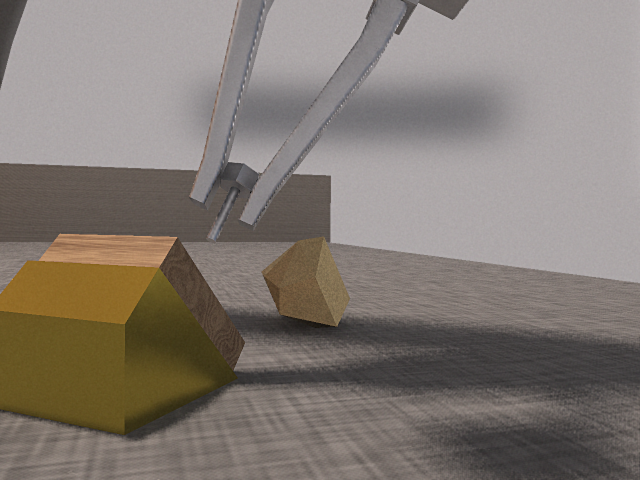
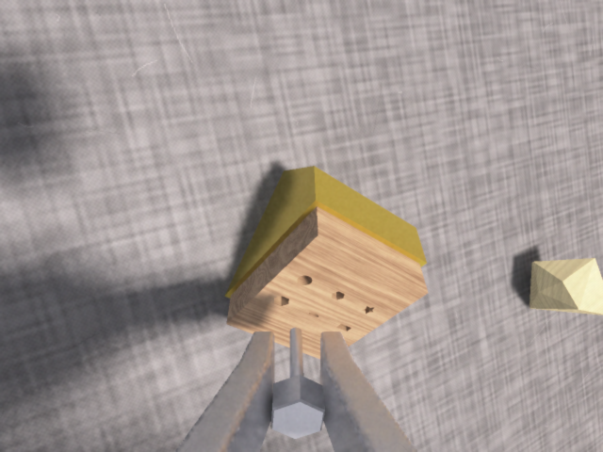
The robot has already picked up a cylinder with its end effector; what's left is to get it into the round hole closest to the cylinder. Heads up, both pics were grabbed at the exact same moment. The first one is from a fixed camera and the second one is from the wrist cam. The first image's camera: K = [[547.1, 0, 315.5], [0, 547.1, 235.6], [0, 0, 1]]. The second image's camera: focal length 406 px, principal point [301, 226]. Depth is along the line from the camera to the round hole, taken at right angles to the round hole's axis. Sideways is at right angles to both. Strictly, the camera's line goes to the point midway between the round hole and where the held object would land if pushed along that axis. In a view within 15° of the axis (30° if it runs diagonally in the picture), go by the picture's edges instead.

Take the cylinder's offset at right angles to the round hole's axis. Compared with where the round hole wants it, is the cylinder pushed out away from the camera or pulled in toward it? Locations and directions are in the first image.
Pushed out
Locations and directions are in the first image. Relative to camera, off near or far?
Far
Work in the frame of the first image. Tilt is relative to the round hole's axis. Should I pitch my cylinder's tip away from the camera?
No.
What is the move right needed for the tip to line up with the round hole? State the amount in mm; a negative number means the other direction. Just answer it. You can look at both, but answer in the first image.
-3.2
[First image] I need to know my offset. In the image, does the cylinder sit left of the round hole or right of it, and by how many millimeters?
Right of it, 3.2 mm
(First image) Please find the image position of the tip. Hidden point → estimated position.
[211, 240]
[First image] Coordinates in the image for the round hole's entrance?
[180, 276]
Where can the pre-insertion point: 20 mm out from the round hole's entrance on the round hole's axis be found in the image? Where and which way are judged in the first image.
[203, 236]
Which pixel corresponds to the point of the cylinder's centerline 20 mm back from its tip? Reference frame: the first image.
[231, 197]
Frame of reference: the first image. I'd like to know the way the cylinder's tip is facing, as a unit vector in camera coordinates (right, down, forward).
[-0.33, 0.85, -0.40]
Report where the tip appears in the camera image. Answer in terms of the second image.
[295, 332]
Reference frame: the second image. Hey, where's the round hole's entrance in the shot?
[304, 280]
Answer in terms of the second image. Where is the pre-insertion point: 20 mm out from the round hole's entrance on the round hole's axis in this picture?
[305, 327]
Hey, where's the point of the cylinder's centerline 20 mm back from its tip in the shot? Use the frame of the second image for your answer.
[296, 380]
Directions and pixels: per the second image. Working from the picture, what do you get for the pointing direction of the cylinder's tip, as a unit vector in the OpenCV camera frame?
[-0.03, -0.47, 0.88]
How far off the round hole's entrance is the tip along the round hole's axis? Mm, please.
20.6 mm
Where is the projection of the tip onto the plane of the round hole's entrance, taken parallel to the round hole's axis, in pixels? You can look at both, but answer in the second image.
[296, 283]
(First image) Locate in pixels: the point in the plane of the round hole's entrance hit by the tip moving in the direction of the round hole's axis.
[188, 282]
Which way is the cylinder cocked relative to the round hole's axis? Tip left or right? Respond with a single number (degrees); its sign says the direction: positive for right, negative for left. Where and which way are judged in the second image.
-1
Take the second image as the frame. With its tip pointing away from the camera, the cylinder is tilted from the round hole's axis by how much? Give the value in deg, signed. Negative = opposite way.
15
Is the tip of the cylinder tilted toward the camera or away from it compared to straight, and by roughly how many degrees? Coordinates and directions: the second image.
Away from the camera, 15°
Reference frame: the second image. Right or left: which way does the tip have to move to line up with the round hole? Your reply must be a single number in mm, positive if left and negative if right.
-3.1
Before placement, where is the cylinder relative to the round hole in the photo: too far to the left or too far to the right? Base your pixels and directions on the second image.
It's too far to the left.
